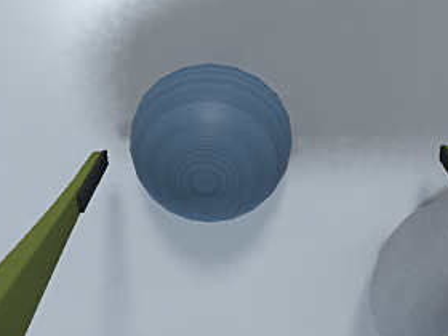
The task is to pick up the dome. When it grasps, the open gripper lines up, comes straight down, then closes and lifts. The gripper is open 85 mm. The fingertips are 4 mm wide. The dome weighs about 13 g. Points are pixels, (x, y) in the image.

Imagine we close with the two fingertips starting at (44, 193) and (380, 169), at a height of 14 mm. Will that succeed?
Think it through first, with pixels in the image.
Way in: clear.
The fingers overlap it by 8 mm from their tips.
They meet a corner or a slope.
That's too steep for friction to hold.
Answer: No.
